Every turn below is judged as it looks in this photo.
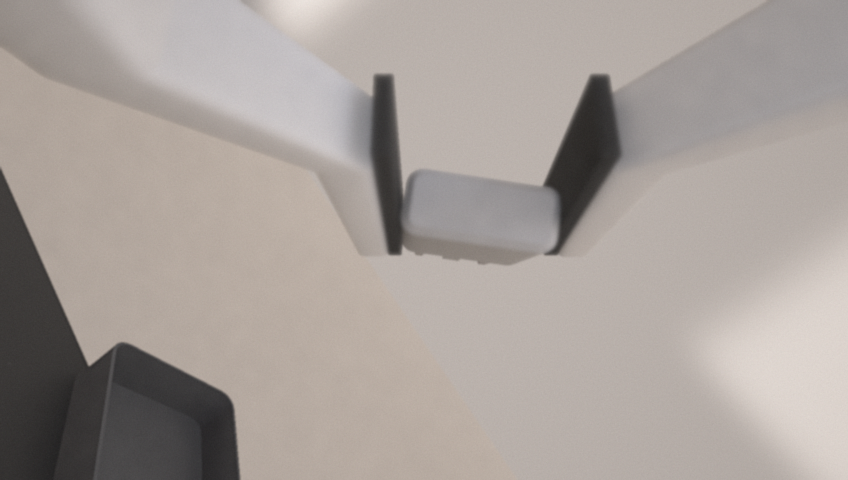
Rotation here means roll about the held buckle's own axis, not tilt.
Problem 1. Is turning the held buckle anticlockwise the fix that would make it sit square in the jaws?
yes
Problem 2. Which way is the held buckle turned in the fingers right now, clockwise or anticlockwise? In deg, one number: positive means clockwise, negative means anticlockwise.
8
